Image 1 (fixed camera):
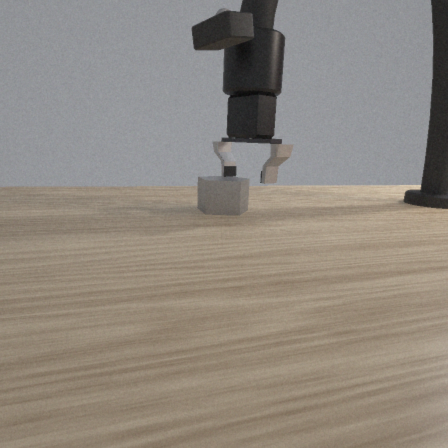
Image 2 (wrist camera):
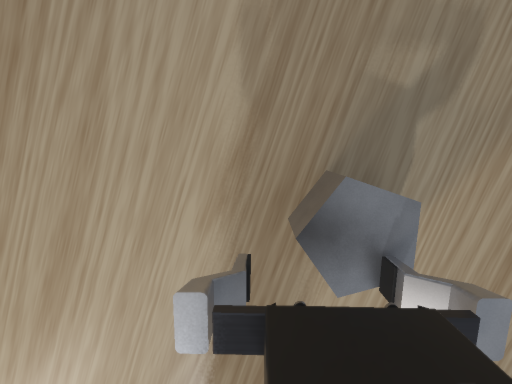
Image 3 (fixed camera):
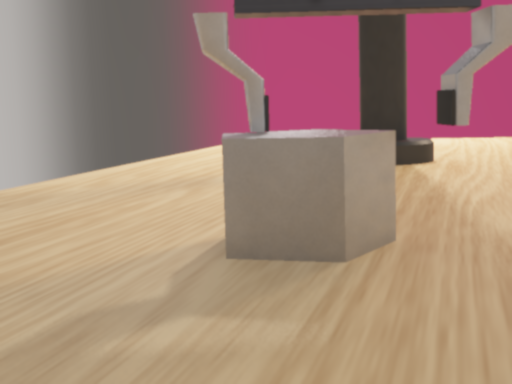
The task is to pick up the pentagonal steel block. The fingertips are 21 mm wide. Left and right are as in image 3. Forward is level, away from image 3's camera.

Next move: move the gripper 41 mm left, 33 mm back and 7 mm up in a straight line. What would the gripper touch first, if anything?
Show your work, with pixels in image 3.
Path of the gripper's tip: (356, 127) to (260, 115)
Height above the table: 45 mm to 52 mm
Nothing is in the way.
Answer: Nothing
